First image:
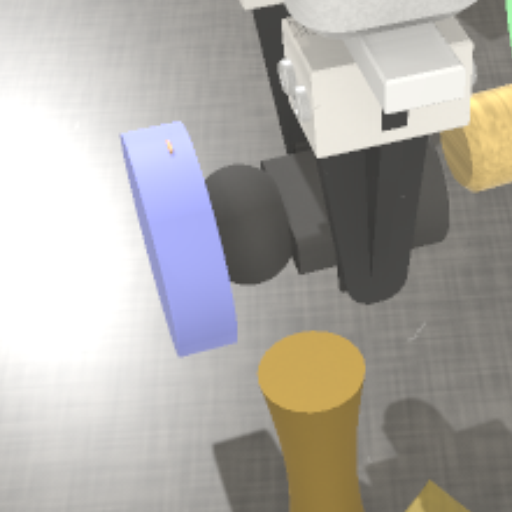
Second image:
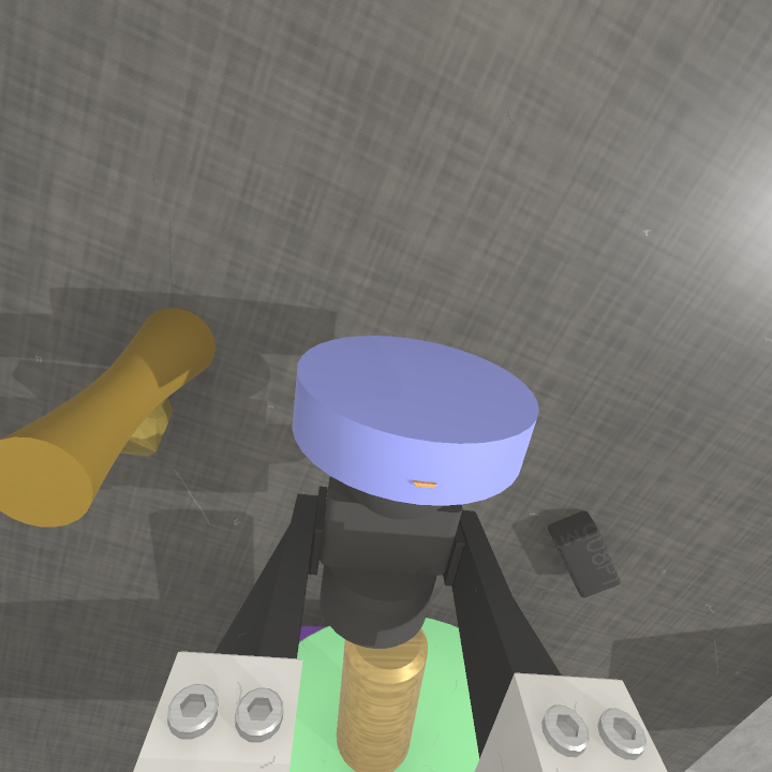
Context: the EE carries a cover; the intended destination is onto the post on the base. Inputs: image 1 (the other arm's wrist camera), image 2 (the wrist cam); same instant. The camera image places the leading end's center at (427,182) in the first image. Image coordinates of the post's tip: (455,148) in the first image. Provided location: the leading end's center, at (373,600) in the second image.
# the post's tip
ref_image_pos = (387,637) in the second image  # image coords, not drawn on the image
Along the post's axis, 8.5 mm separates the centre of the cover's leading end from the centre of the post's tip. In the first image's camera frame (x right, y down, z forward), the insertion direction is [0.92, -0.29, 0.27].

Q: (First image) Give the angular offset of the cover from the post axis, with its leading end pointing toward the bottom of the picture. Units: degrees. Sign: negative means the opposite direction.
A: 2.5

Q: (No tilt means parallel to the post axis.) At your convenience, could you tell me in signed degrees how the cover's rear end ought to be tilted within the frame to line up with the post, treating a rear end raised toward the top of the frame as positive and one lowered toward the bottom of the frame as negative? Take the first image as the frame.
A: -2.5°
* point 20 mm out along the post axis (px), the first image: (370,172)
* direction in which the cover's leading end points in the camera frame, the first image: [0.94, -0.25, 0.24]
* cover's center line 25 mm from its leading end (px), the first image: (316,208)

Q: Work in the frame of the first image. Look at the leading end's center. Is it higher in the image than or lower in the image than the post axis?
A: lower

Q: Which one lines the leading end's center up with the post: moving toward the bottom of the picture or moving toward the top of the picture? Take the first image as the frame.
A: up
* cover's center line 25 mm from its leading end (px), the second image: (389,520)

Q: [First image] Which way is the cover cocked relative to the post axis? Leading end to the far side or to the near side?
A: near side

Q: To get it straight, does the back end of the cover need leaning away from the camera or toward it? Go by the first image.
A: Toward the camera
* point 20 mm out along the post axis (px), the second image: (396,577)

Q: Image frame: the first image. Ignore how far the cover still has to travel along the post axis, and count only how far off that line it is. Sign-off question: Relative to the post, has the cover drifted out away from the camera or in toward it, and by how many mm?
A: In toward the camera, 0.7 mm
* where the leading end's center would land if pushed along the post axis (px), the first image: (463,172)
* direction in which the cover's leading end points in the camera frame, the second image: [-0.15, 0.90, 0.42]
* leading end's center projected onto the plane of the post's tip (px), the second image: (370,624)
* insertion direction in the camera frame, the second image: [-0.10, 0.91, 0.41]

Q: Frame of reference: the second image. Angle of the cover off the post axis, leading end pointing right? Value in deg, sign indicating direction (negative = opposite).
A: -3.3

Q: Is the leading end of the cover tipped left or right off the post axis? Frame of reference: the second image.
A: left
